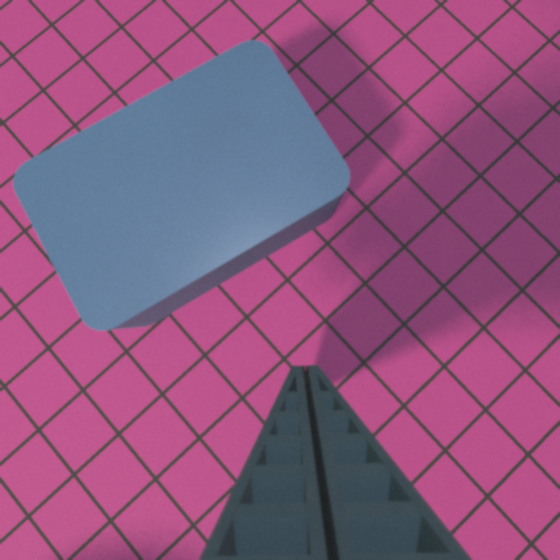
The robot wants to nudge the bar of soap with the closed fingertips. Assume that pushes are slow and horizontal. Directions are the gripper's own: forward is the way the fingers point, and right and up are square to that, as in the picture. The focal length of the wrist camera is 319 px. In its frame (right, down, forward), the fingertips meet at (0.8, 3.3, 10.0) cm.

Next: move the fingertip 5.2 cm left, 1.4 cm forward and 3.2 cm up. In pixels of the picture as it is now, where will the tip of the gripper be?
(140, 278)

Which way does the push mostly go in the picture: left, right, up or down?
left

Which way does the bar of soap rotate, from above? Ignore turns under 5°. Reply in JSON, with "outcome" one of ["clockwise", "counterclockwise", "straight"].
{"outcome": "clockwise"}
